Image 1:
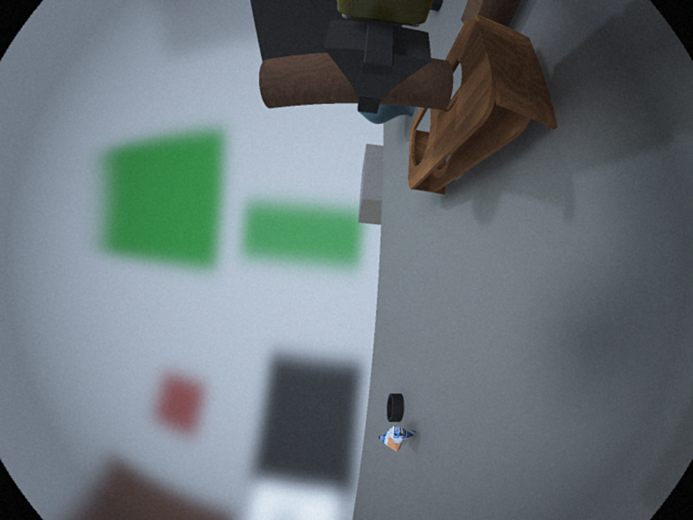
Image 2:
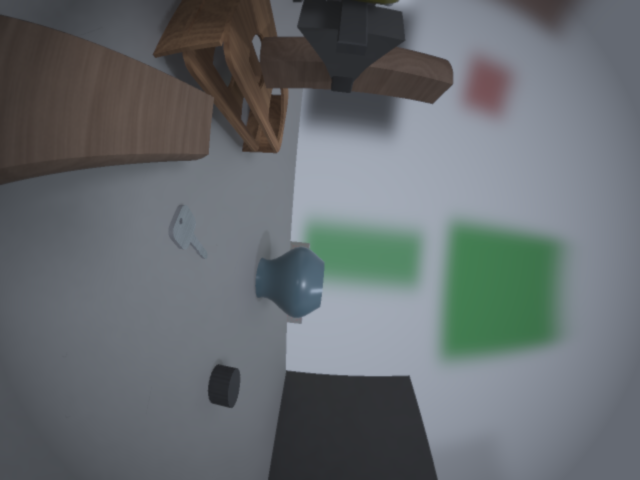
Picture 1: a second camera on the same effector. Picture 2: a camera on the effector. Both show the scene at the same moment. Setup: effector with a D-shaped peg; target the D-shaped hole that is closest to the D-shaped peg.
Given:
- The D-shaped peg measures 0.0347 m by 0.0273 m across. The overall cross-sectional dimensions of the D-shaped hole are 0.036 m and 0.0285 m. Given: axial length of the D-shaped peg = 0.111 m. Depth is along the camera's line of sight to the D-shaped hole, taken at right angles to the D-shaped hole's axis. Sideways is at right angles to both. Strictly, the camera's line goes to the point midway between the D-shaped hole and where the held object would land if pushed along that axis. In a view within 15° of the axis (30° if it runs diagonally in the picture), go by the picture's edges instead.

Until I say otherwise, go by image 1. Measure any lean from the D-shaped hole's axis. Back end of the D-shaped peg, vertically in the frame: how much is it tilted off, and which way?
5°, down
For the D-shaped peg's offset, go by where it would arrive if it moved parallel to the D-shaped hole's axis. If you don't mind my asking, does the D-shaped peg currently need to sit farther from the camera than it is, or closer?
closer
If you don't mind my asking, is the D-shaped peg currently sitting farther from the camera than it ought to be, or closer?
farther
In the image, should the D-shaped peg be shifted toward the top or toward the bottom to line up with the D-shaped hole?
Toward the top
